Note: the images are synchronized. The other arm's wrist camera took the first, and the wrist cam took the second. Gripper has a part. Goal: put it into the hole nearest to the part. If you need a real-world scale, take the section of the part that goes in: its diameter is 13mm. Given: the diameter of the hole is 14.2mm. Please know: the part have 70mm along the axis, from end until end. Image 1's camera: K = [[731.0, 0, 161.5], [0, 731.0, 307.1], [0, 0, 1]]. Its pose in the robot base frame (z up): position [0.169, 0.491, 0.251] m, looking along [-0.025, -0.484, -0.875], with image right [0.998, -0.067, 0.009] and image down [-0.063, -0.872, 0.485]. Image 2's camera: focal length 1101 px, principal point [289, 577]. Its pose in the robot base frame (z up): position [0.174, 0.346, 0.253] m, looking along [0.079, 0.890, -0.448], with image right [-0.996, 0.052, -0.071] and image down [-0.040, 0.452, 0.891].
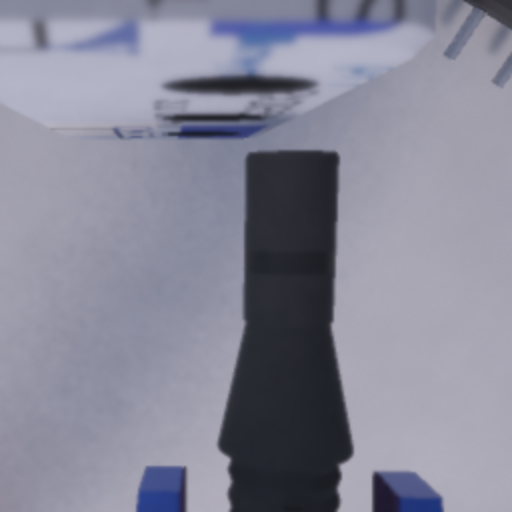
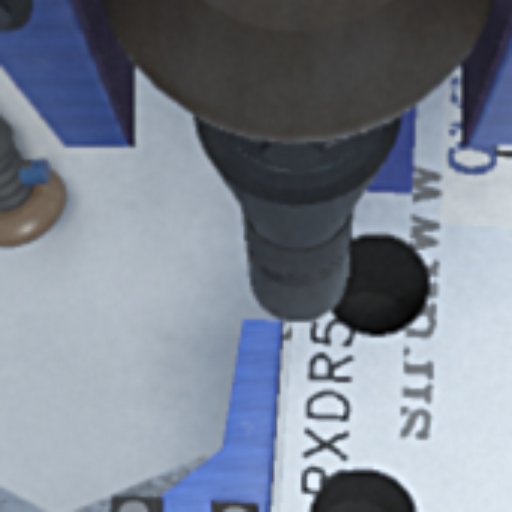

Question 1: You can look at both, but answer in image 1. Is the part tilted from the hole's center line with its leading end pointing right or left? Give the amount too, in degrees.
0 deg
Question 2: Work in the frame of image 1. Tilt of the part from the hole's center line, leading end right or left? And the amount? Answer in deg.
0 deg
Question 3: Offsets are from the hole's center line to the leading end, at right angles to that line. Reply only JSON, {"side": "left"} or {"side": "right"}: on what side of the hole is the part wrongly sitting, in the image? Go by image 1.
{"side": "right"}
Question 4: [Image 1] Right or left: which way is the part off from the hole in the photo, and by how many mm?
Right, 10.9 mm
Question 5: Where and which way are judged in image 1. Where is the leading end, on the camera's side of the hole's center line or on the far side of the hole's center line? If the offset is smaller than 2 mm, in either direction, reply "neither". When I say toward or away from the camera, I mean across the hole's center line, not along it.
neither
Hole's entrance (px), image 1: [214, 117]
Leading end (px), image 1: [292, 152]
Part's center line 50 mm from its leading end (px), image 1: [283, 493]
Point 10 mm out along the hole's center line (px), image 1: [213, 189]
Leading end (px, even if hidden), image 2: [298, 277]
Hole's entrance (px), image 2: [376, 284]
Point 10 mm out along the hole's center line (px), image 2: [382, 254]
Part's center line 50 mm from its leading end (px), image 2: [297, 60]
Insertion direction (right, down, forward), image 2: [0.01, 0.13, 0.99]
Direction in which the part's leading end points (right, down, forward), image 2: [0.01, 0.11, 0.99]
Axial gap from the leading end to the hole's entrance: 4.9 mm
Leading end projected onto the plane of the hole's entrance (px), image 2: [298, 291]
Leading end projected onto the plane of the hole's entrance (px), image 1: [293, 116]
